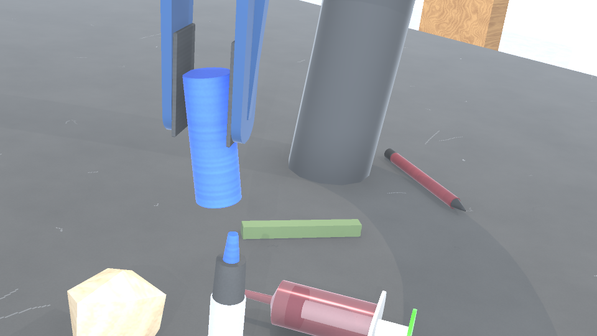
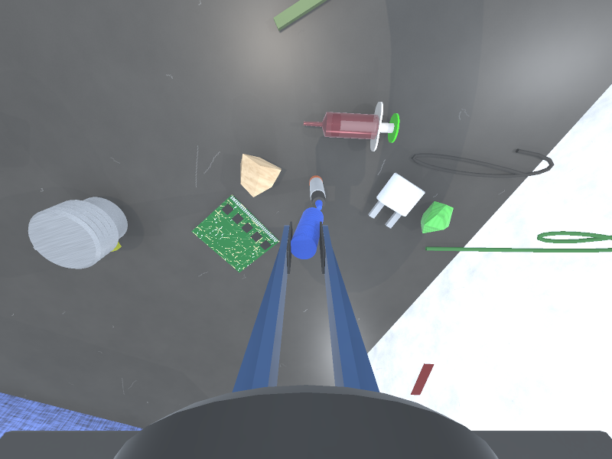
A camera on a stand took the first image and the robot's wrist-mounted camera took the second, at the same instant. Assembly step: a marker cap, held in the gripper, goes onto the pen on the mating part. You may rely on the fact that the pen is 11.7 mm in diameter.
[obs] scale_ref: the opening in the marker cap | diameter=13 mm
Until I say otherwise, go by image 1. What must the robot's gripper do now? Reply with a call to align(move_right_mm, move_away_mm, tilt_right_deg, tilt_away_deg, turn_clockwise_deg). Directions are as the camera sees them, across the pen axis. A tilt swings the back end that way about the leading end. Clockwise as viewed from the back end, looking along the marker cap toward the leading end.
align(5.7, 0.3, 8, -3, 0)
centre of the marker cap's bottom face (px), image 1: (218, 199)
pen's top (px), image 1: (233, 233)
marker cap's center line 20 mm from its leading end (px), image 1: (213, 143)
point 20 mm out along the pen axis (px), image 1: (237, 181)
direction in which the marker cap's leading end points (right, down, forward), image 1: [0.04, 0.93, 0.36]
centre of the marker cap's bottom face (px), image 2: (312, 217)
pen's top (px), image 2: (319, 208)
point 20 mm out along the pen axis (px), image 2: (320, 218)
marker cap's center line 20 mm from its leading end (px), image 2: (308, 229)
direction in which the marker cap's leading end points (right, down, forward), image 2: [0.15, -0.43, 0.89]
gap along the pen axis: 13.0 mm
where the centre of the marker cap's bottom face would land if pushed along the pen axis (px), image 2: (312, 210)
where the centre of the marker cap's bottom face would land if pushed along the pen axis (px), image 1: (216, 233)
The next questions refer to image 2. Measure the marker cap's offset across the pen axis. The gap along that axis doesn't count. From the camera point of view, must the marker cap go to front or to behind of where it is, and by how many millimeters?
To front, 1.4 mm
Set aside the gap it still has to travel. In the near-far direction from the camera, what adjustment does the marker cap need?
Move it nearer the camera.
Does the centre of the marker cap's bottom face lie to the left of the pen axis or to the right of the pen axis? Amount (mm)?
5.5 mm left
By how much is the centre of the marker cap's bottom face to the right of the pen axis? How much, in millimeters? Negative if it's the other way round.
-5.5
